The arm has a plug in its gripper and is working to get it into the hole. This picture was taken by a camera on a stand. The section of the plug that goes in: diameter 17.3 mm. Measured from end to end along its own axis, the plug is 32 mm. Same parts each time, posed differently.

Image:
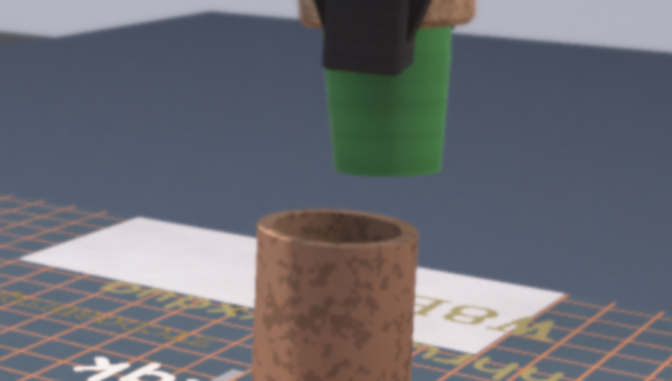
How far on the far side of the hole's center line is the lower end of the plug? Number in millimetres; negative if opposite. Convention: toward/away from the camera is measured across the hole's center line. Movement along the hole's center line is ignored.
2.6
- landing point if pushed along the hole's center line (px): (384, 226)

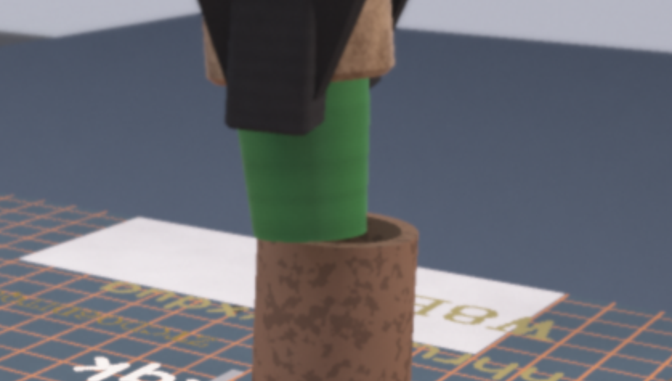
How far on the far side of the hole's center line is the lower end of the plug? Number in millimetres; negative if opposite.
-16.3
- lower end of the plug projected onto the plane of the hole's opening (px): (308, 255)

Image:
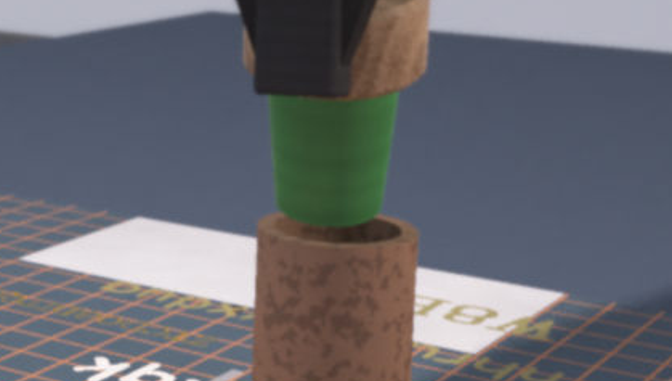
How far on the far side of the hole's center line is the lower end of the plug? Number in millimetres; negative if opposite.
-1.2
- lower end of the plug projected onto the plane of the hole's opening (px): (327, 229)

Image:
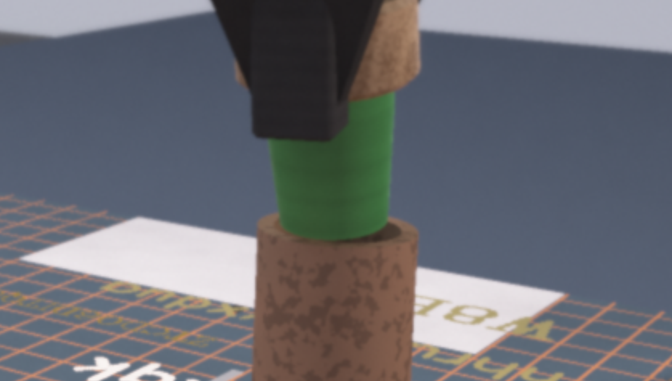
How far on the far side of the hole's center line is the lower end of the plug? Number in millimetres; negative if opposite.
-5.2
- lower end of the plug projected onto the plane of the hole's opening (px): (332, 236)

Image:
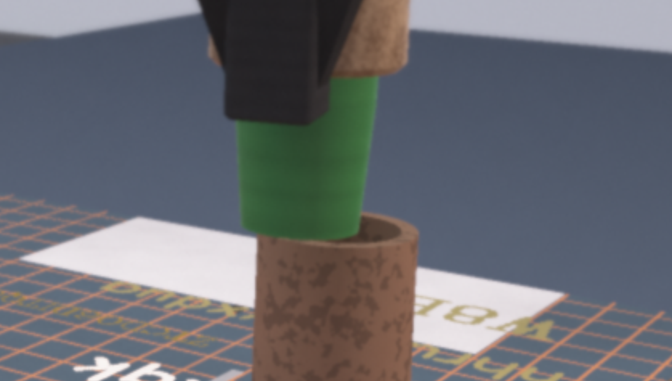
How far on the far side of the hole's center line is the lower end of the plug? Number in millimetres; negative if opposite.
-25.4
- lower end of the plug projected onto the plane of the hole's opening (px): (297, 273)

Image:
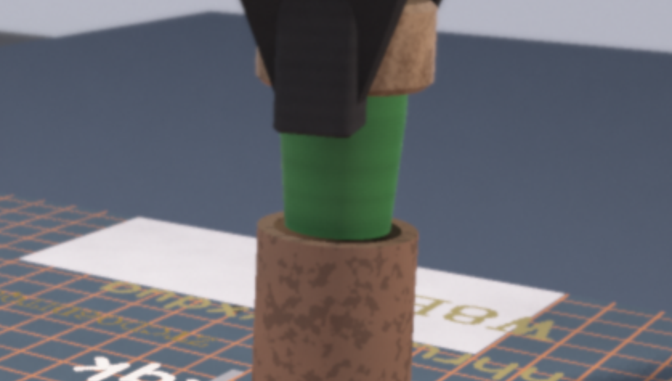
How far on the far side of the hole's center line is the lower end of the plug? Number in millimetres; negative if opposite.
0.0
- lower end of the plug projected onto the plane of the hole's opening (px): (337, 227)

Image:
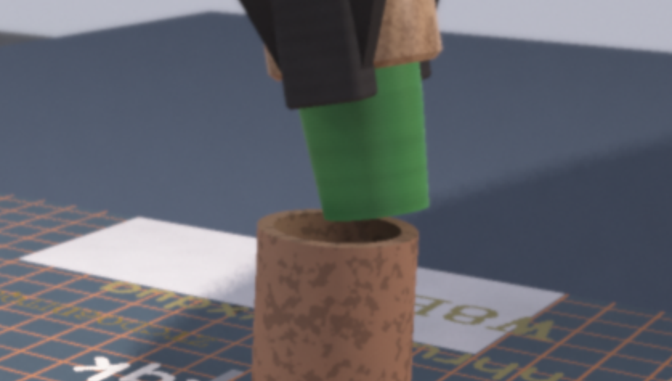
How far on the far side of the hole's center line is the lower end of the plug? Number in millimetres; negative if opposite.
2.3
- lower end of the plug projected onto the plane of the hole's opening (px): (375, 226)
